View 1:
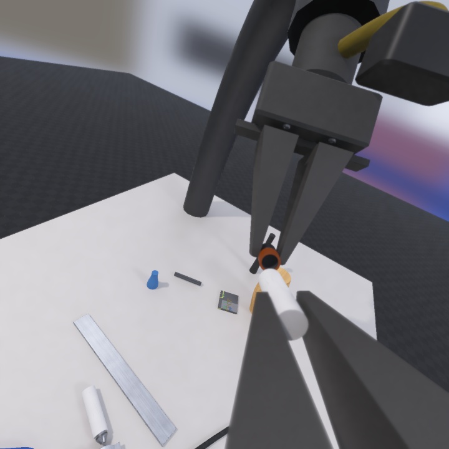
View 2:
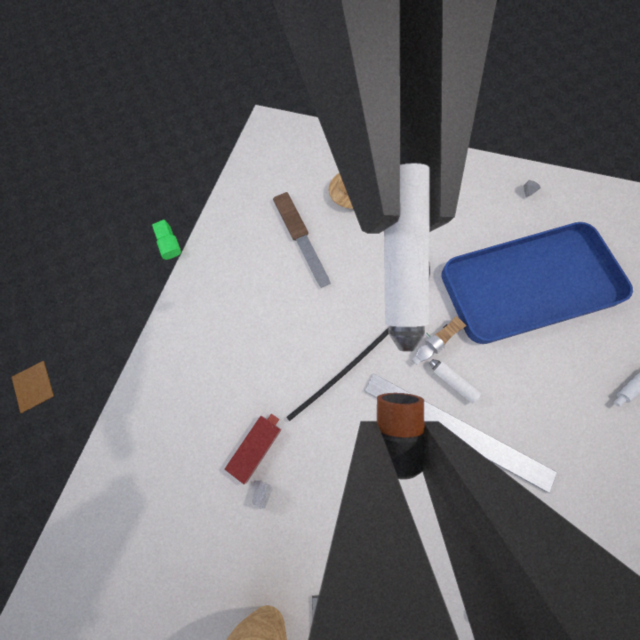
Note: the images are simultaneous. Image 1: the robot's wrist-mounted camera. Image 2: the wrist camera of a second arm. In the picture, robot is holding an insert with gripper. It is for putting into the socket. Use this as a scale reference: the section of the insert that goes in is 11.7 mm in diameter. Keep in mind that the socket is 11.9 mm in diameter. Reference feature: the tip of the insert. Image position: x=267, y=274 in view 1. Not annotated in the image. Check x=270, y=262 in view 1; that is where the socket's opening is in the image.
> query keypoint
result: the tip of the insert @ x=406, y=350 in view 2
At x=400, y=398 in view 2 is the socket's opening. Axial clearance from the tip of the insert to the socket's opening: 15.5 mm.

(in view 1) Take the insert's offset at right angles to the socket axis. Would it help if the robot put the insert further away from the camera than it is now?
No

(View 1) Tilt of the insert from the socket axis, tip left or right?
Left

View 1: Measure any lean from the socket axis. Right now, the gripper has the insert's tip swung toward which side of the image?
Left

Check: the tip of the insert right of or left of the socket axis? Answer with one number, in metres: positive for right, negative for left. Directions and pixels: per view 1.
-0.0042

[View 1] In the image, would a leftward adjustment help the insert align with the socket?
No

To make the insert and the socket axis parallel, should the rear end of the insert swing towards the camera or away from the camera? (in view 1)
Away

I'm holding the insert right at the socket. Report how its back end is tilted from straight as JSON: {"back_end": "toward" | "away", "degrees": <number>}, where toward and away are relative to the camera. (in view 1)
{"back_end": "toward", "degrees": 2}
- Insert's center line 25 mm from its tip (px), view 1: x=275, y=291
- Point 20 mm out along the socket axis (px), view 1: x=274, y=273
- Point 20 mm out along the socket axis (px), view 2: x=401, y=337
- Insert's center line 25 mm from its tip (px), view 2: x=406, y=274
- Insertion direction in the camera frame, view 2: [0.00, 1.00, 0.05]
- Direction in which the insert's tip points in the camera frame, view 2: [0.03, 0.99, 0.11]
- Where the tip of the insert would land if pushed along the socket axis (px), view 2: x=406, y=395
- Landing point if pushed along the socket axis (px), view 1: x=264, y=265
